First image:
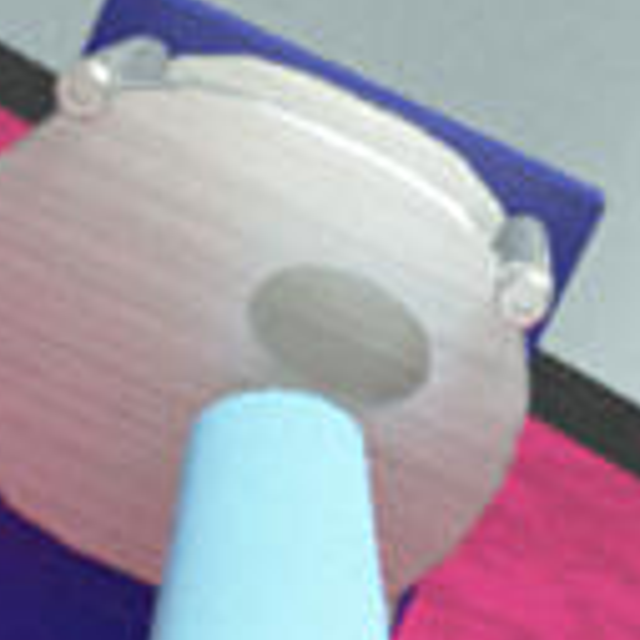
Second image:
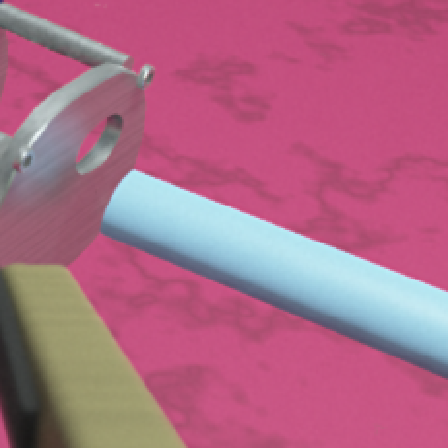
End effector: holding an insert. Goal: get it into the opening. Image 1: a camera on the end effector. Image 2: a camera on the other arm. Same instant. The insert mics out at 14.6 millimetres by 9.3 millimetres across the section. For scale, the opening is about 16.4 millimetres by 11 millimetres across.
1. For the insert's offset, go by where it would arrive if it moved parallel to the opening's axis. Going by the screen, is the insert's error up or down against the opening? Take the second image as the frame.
The error is down on the screen.

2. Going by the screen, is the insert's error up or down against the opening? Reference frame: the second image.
The error is down on the screen.

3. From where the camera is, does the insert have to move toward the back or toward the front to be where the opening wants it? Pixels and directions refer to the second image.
front

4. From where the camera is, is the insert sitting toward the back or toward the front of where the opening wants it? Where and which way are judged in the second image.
back

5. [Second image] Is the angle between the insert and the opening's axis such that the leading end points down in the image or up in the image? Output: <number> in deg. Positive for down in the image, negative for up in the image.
4

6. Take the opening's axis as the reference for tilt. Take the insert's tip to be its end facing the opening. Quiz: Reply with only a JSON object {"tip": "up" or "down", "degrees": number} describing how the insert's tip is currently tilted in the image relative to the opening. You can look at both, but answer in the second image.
{"tip": "down", "degrees": 4}

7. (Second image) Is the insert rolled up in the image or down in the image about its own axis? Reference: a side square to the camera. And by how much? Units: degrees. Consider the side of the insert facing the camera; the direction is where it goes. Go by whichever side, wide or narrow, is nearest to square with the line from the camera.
Up, 32°

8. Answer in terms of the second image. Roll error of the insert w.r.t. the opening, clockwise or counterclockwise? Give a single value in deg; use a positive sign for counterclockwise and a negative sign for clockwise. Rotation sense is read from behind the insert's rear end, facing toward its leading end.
23

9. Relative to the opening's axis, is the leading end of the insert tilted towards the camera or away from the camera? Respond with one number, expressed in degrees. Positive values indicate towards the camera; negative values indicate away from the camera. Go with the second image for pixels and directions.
3
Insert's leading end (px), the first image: (274, 446)
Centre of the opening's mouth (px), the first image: (339, 336)
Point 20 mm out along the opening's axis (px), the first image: (322, 383)
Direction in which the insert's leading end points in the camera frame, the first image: [-0.03, -0.25, 0.97]
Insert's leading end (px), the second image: (118, 202)
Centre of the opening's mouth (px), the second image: (99, 143)
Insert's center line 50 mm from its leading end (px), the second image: (381, 308)
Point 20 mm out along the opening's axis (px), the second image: (193, 188)
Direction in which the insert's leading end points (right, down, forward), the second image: [-0.82, -0.34, 0.46]
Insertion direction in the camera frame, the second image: [-0.77, -0.39, 0.51]
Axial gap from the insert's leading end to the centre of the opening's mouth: 6.6 mm
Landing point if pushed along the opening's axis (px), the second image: (88, 187)
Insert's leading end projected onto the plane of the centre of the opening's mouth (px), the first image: (281, 429)
